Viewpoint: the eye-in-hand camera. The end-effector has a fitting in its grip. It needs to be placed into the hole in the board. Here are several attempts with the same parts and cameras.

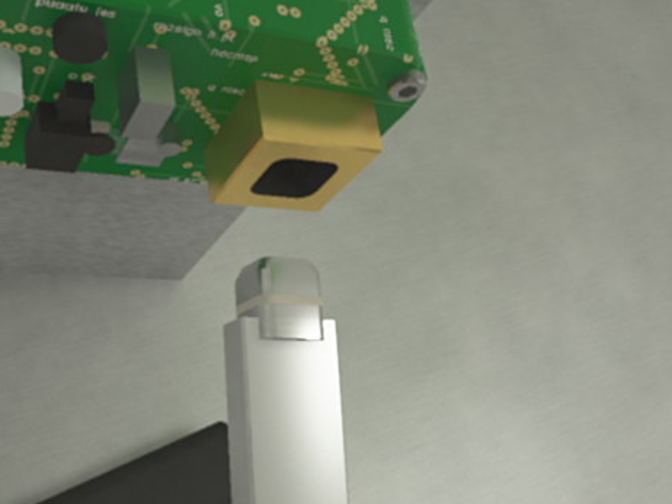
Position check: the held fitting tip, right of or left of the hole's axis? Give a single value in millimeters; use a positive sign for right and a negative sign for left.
-4.6
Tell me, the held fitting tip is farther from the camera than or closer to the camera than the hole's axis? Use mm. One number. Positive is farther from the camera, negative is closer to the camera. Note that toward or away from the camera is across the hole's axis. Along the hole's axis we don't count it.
-4.1
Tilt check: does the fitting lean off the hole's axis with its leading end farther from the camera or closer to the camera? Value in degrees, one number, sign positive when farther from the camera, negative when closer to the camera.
-8
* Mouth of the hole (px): x=293, y=179
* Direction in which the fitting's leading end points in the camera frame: [-0.05, -0.98, 0.18]

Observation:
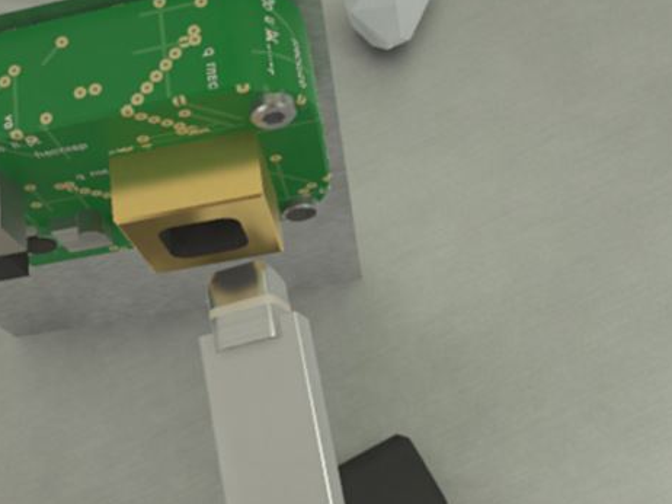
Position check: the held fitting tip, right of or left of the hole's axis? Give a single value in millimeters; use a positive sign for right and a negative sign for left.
5.0
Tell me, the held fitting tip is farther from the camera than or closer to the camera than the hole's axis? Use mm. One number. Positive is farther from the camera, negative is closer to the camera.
8.5
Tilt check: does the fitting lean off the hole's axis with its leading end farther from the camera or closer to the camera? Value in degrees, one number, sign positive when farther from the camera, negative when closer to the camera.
-3
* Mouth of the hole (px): x=204, y=239
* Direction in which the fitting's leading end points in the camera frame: [-0.16, -0.95, 0.25]

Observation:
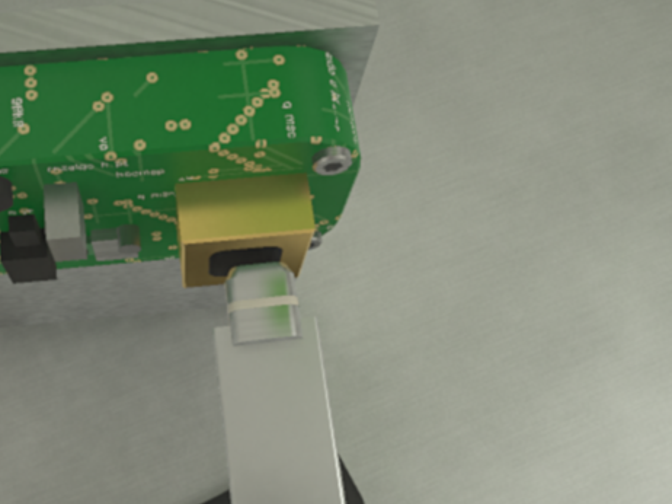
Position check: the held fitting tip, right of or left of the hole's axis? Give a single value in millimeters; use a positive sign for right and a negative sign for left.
1.6
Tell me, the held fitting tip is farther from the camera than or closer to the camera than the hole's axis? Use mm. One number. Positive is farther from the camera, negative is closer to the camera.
-6.4
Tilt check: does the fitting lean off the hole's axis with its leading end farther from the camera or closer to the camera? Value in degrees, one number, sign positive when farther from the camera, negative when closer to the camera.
0
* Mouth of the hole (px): x=244, y=262
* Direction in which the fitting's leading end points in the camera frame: [-0.11, -0.95, 0.28]

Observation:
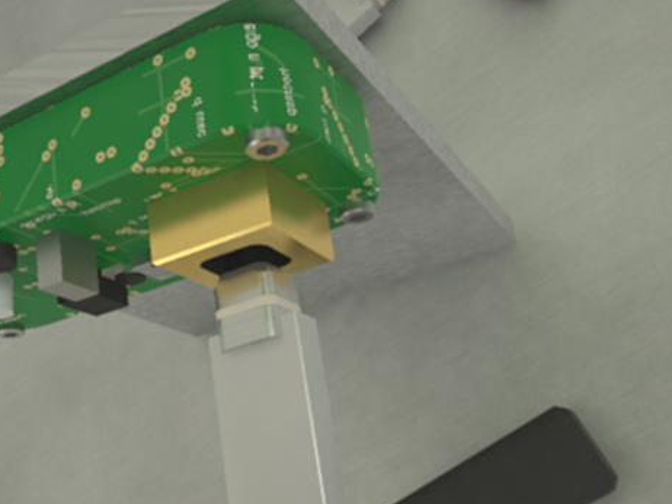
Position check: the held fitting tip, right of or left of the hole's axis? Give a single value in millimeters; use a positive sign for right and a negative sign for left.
0.8
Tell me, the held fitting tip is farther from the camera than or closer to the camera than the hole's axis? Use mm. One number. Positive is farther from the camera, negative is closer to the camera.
1.5
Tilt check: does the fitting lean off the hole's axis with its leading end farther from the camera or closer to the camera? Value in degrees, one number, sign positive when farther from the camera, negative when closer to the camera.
0
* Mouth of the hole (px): x=246, y=263
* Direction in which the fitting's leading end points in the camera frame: [-0.12, -0.95, 0.29]

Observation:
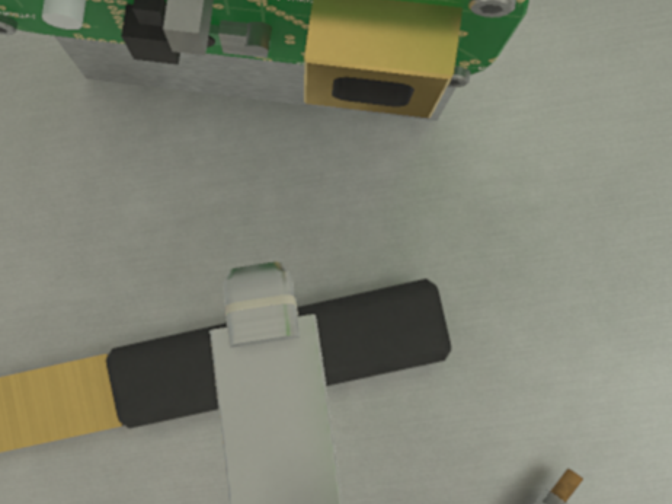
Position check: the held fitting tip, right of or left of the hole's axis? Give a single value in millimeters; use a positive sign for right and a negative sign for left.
-12.7
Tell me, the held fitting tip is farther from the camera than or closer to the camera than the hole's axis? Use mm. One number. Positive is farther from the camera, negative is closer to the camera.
2.9
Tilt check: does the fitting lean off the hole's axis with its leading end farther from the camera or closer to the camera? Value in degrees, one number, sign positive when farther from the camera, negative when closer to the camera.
15
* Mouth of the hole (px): x=371, y=92
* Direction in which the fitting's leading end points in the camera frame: [-0.11, -0.95, 0.28]

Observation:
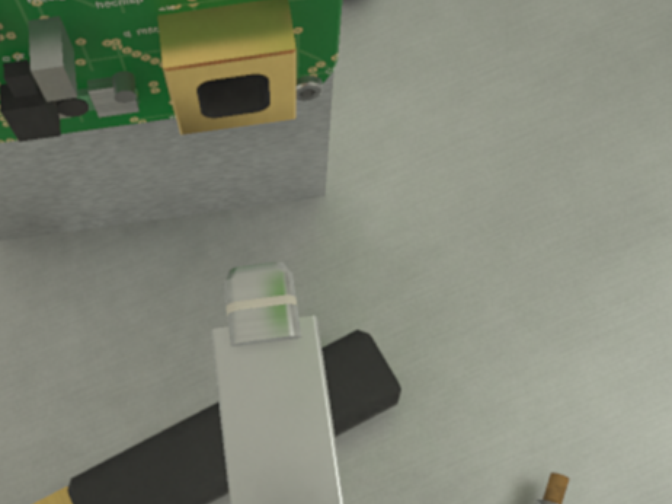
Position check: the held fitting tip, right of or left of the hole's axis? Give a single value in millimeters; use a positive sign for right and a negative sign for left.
0.0
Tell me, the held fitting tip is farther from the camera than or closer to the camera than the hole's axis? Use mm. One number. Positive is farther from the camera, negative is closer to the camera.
0.0
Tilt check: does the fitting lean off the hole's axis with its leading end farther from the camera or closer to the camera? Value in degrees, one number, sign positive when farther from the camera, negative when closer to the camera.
0
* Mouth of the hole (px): x=234, y=96
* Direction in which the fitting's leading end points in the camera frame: [-0.11, -0.95, 0.28]

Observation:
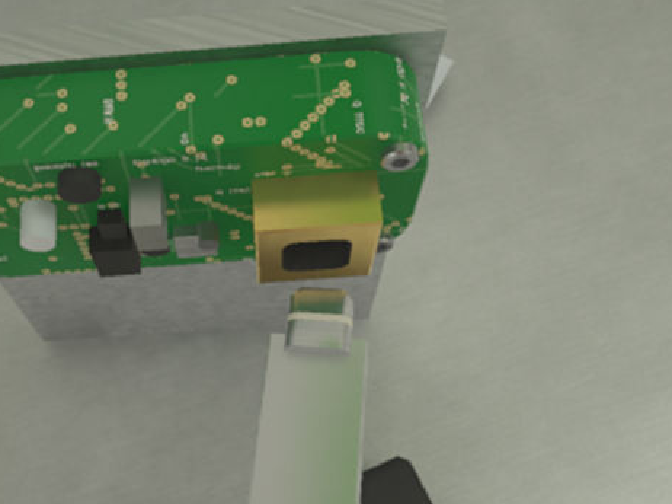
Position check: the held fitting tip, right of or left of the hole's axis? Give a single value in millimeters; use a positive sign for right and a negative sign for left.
0.2
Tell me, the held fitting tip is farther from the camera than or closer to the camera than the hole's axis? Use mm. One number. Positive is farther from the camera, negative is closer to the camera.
-1.4
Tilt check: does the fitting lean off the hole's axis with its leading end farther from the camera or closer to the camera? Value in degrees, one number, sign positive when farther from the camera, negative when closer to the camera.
14
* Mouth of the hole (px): x=316, y=256
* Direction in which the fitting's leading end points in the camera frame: [0.13, -0.83, 0.54]

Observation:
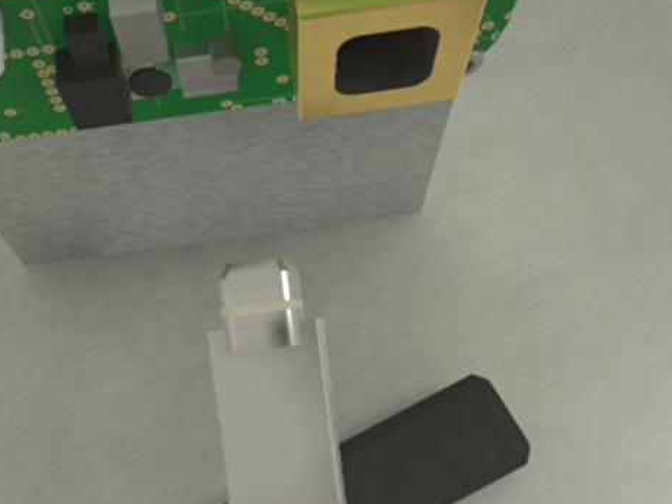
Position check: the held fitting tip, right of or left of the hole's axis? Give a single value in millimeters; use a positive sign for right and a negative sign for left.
-19.3
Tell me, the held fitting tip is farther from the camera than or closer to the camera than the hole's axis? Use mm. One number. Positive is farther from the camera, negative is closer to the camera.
20.9
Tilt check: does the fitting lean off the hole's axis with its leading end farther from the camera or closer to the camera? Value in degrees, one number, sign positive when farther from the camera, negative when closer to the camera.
-20
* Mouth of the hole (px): x=385, y=62
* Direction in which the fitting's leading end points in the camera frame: [-0.13, -0.99, -0.03]
